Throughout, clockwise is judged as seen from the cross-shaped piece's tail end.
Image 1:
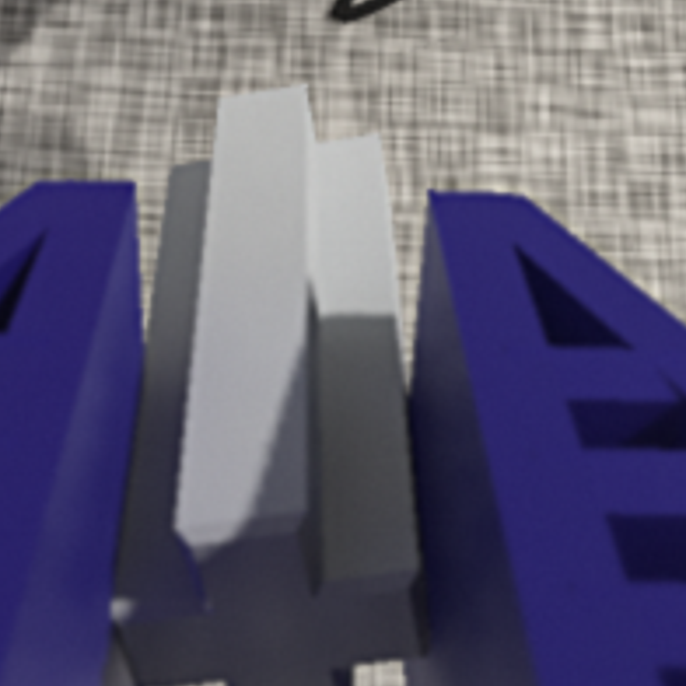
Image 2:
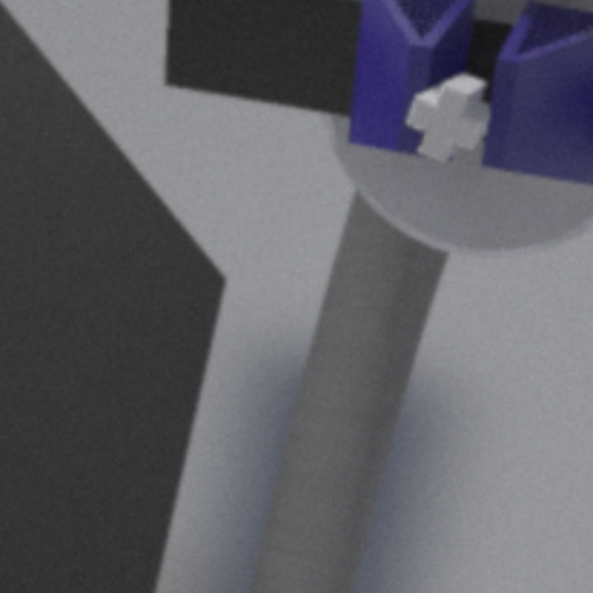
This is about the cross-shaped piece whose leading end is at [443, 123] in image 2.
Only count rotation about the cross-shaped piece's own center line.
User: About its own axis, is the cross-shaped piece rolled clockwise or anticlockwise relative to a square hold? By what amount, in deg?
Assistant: Anticlockwise, 12°

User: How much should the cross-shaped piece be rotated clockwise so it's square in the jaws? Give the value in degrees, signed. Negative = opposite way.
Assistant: 12

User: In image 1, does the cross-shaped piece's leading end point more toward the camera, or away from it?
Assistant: Away
